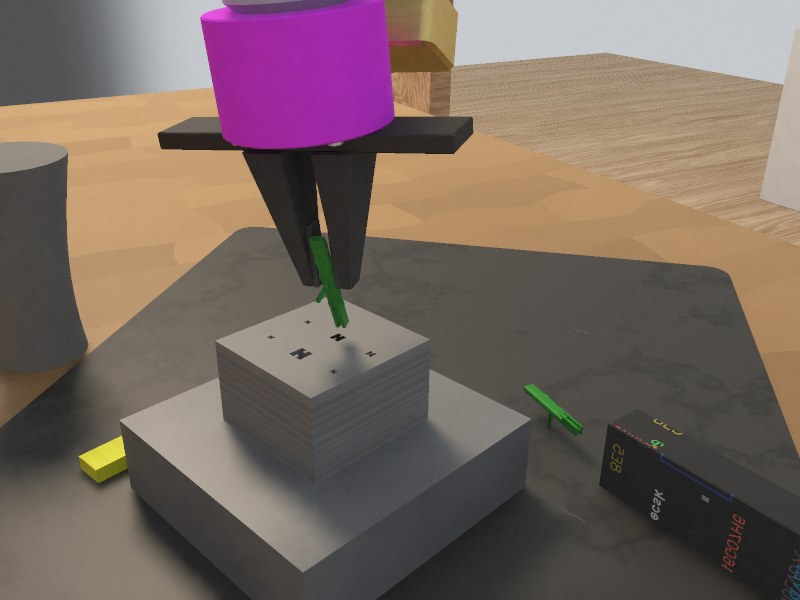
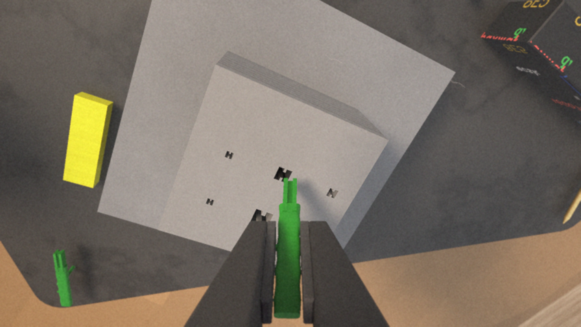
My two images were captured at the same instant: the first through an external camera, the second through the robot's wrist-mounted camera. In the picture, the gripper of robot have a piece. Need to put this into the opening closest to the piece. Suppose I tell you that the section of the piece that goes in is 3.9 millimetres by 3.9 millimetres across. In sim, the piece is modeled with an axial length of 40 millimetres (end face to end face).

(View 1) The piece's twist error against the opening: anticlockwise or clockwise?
The twist error is anticlockwise.
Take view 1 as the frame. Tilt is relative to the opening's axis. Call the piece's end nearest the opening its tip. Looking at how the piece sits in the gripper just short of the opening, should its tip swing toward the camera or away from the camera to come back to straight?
Its tip should swing 13° toward the camera.
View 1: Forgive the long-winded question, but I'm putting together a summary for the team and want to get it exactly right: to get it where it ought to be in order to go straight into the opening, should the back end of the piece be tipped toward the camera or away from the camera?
Away
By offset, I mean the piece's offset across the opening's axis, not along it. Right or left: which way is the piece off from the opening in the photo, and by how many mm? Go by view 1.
Right, 1.9 mm
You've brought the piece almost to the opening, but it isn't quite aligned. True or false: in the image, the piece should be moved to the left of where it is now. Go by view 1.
True
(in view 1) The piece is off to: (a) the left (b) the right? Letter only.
b
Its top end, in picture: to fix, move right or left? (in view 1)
right
